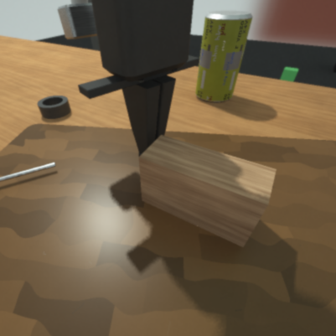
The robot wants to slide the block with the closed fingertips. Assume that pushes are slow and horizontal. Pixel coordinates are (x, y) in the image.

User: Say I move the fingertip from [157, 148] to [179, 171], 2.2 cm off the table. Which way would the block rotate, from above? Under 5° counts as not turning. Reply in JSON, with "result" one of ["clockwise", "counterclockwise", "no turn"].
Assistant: {"result": "counterclockwise"}
